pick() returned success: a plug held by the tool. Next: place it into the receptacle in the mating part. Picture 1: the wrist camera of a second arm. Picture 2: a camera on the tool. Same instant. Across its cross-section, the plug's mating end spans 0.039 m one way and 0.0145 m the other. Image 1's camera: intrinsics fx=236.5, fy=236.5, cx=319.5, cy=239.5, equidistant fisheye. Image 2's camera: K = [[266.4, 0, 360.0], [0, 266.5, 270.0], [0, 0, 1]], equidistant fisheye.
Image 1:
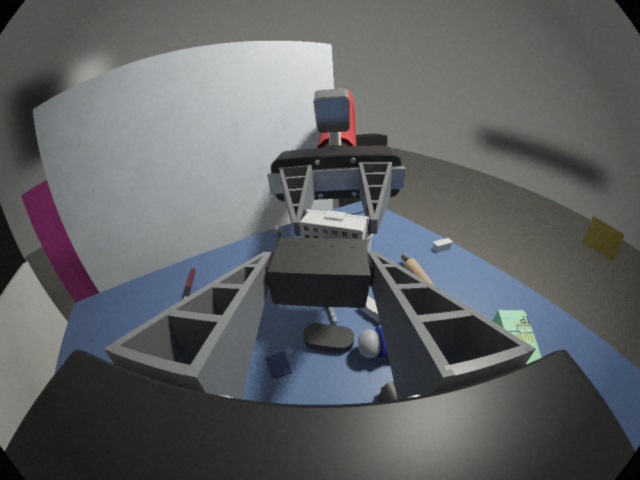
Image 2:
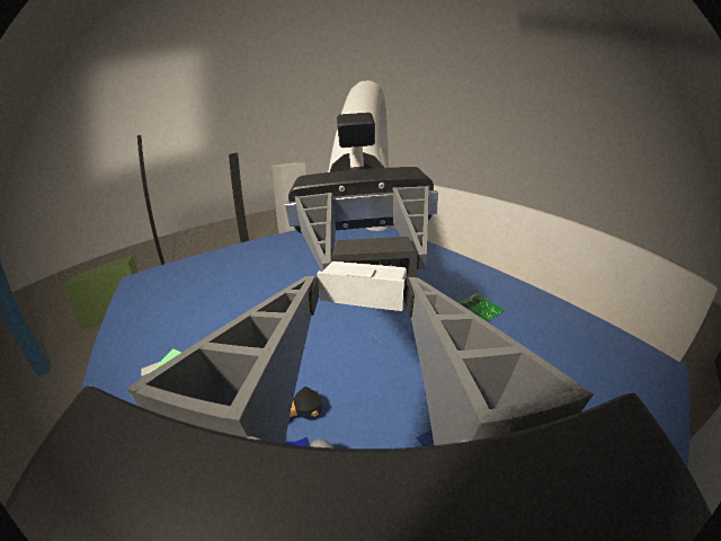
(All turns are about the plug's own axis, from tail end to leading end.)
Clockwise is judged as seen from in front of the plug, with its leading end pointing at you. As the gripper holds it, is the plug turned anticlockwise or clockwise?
Clockwise
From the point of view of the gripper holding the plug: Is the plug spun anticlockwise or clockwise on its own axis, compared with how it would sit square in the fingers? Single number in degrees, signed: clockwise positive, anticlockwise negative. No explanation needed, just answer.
-2
